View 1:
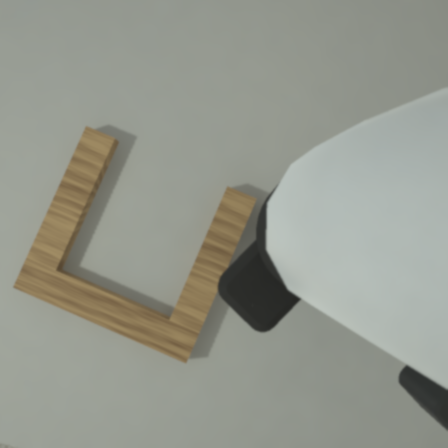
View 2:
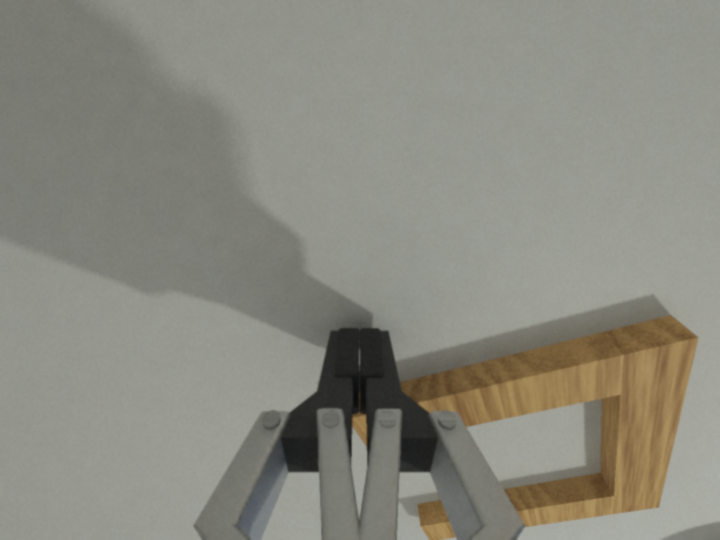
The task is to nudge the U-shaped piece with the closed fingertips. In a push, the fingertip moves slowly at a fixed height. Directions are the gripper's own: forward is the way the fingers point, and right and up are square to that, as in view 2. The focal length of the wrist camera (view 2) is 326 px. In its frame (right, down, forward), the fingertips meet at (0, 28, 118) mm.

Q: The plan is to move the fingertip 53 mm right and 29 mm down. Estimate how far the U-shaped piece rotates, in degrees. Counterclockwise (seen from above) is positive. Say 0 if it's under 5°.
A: 0

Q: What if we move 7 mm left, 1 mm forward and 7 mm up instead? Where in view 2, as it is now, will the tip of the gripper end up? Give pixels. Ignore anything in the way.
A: (339, 330)

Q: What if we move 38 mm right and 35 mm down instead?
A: (448, 407)

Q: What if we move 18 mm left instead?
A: (309, 347)
